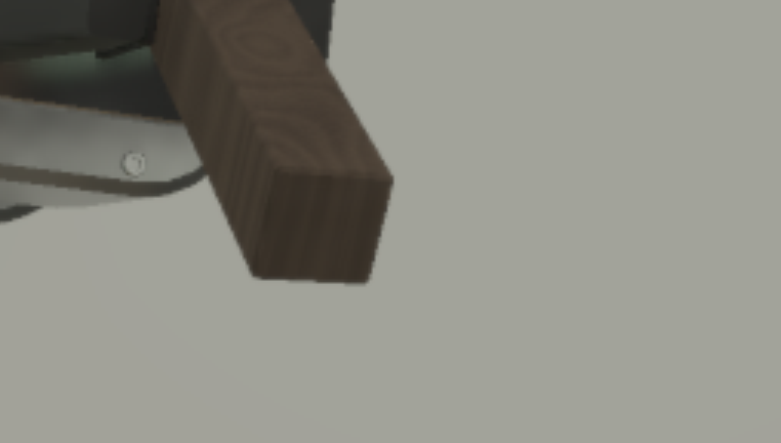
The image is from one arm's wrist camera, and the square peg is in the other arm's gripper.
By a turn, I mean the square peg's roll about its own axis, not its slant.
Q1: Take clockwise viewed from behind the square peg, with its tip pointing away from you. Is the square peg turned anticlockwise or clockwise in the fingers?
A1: clockwise
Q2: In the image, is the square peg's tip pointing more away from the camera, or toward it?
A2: toward
